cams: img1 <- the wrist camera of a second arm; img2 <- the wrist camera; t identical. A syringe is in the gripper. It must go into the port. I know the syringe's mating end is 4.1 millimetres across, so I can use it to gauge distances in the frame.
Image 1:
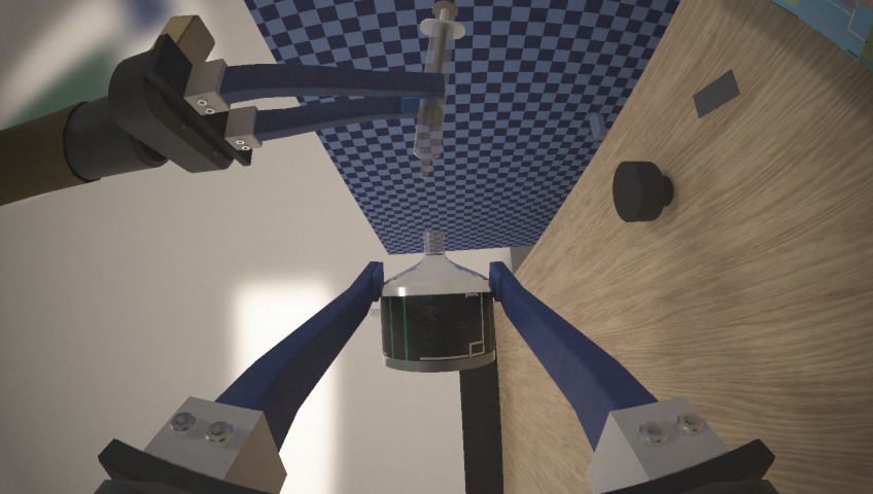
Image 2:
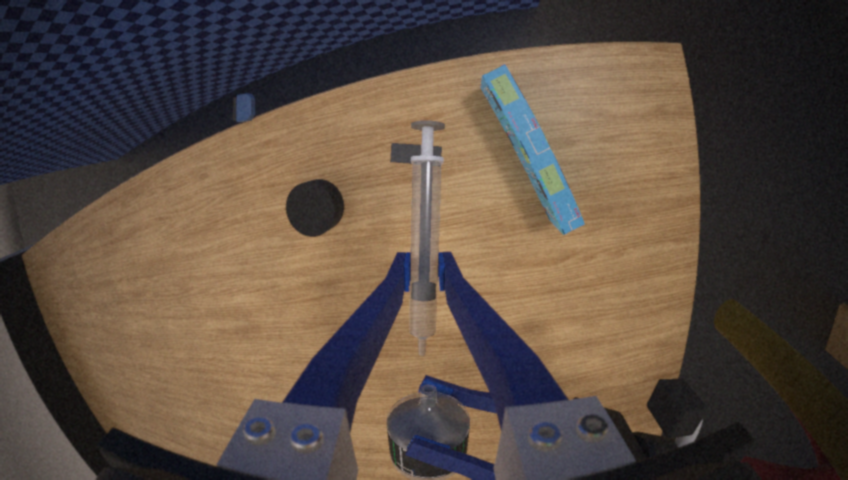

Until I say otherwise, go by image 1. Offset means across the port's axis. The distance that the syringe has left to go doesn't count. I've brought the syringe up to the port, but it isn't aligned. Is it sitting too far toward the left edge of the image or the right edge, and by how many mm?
The left edge, 3 mm
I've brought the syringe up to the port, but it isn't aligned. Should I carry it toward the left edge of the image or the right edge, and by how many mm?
The right edge, 3 mm
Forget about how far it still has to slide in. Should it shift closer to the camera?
Yes
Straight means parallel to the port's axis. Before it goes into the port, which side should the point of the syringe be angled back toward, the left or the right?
It should be angled back toward the right.
